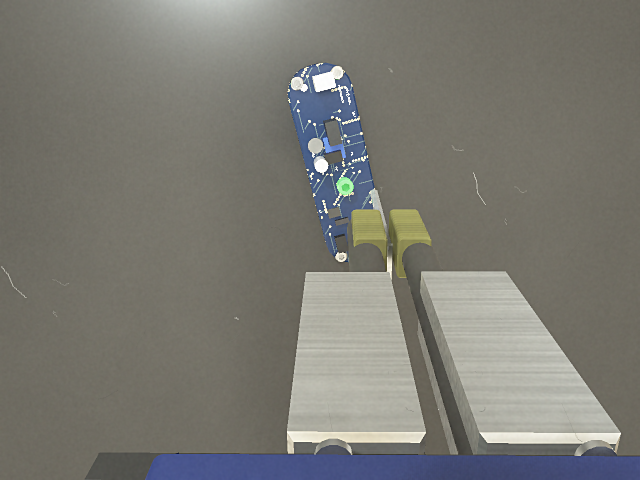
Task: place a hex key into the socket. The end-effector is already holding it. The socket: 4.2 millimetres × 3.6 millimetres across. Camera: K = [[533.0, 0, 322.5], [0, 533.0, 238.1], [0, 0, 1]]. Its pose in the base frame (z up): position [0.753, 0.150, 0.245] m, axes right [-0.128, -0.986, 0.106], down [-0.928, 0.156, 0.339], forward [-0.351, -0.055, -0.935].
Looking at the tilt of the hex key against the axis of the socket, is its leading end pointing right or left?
Right
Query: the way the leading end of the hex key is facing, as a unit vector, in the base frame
[0.00, -0.13, -0.99]
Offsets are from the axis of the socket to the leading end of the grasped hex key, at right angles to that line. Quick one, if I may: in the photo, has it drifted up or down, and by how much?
Up, 1 mm
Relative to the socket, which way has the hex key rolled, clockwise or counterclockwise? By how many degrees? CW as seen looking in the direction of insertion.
Can't tell exactly from this view: probably between 42.0° clockwise and 9.0° clockwise. A closer look or another angle would help.
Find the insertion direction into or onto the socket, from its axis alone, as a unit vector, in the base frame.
[0.00, 0.00, -1.00]
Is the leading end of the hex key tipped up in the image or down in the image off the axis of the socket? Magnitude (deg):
Up, 1.2°
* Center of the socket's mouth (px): [345, 187]
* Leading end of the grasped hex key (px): [373, 192]
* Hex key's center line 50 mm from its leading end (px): [383, 233]
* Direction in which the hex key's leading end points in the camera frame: [0.02, -0.36, 0.93]
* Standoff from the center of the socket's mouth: 0.014 m
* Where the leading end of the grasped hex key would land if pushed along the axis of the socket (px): [367, 184]
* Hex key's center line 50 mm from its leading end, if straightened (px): [402, 230]
